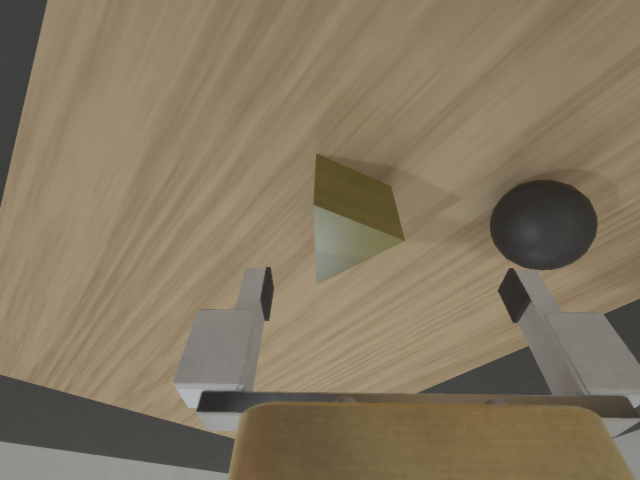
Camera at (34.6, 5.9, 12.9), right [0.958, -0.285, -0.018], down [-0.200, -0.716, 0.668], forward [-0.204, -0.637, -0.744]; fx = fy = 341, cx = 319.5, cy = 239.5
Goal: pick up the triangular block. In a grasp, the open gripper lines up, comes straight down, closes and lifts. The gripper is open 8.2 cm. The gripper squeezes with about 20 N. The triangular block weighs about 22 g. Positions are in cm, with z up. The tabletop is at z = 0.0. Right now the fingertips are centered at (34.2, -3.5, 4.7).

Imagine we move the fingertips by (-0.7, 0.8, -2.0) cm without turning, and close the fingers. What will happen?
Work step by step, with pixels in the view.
Open fingertips: (255, 230) and (465, 230)
Their height above the table: 2.7 cm
Way in: clear.
The fingers overlap it by 0.9 cm from their tips.
Width at the pads: 3.2 cm
Once gripped, the pads press on it head-on.
Weight: about 22 g
Center of mass: (342, 216), 0.5 cm horizontally from the middle of where it's gripped
The pads can hold that.
Answer: It's held firmly, and lifts cleanly.
